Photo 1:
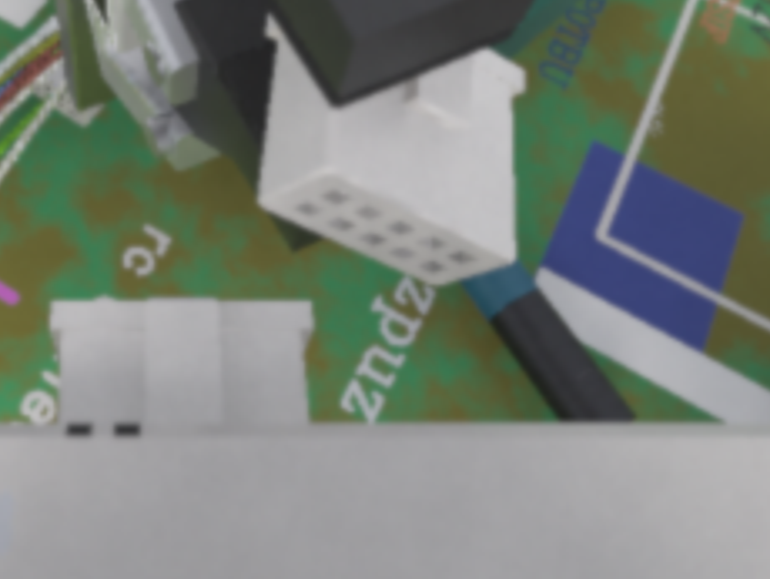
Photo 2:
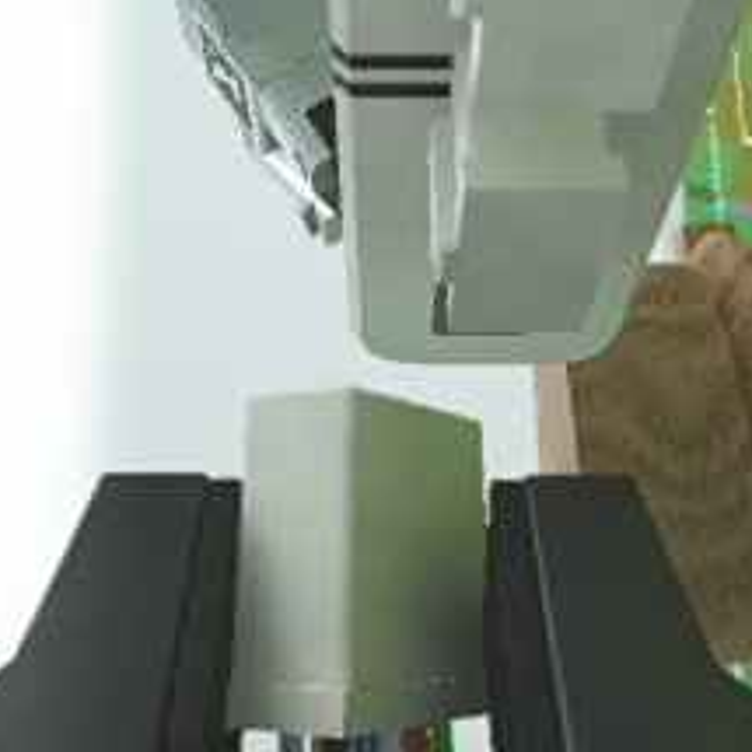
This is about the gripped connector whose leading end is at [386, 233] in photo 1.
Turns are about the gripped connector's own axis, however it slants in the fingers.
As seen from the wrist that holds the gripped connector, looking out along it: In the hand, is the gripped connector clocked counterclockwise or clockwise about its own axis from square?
counterclockwise
